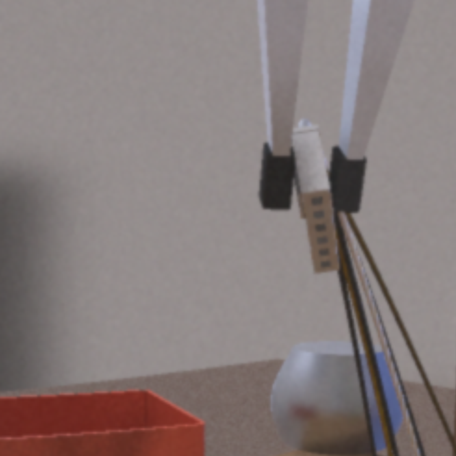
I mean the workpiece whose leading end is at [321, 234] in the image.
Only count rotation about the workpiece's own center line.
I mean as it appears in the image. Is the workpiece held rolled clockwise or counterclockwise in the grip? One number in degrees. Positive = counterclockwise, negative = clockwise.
16

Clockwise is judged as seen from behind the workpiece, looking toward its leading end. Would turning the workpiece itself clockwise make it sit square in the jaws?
no

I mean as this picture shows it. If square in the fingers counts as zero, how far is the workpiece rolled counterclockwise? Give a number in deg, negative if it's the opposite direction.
16
